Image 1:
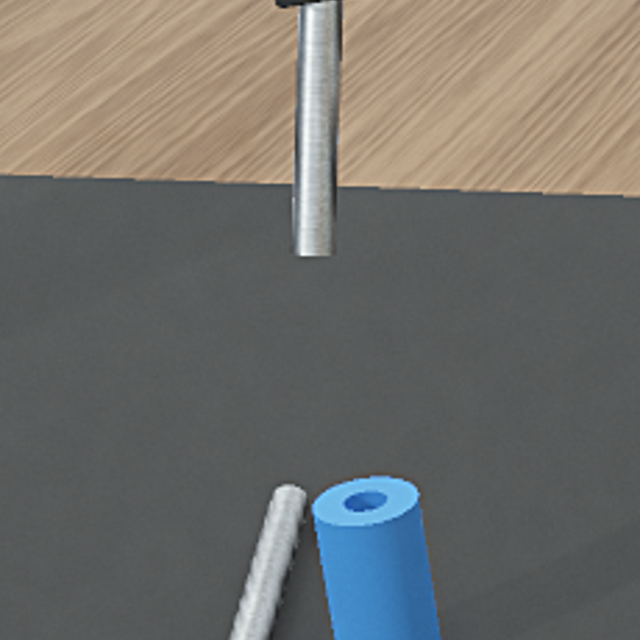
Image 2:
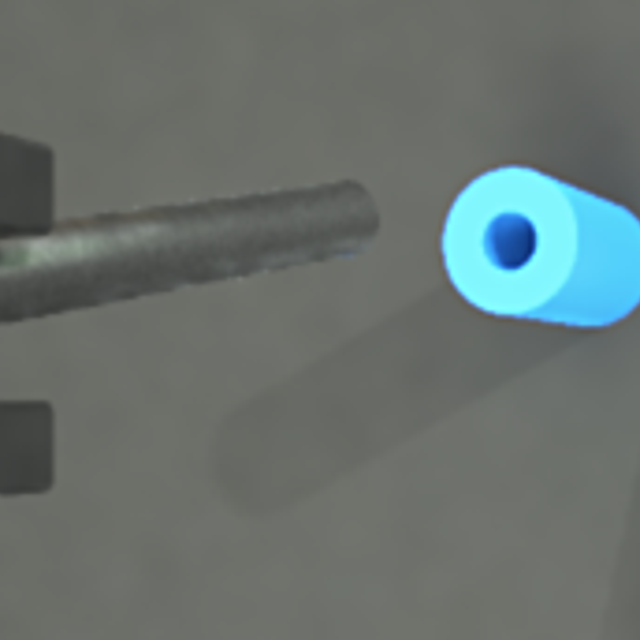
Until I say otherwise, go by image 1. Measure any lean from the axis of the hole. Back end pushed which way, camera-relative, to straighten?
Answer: Toward the camera.

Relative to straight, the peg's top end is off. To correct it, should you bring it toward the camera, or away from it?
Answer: toward

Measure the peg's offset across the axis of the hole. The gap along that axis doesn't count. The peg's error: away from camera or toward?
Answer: Away from the camera.

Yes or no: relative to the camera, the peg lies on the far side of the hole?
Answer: Yes

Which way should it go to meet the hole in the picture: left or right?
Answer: Right

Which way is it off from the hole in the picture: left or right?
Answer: Left

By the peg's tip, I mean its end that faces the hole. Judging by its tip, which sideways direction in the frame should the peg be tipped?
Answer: Right

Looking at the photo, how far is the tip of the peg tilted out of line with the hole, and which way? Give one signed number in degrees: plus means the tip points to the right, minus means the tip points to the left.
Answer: -11.1°
